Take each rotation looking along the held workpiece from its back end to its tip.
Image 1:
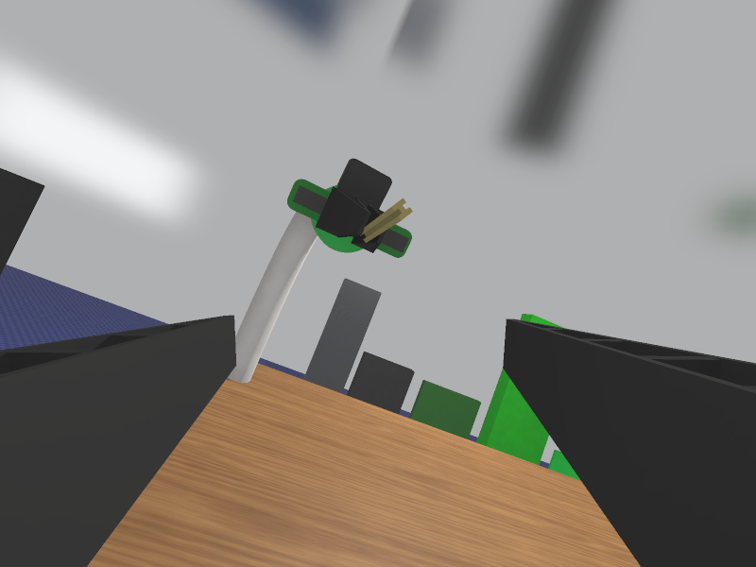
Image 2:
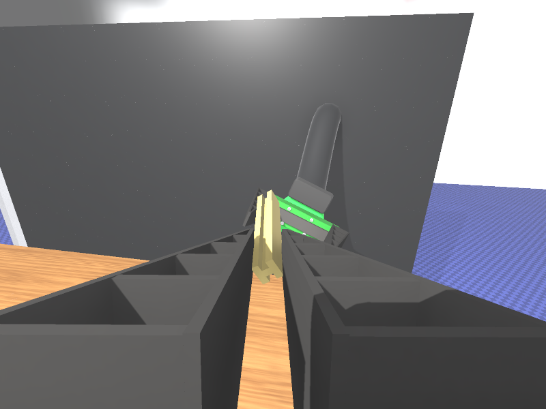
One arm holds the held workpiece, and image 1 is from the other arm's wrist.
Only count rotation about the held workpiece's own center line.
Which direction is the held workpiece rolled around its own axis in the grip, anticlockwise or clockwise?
anticlockwise
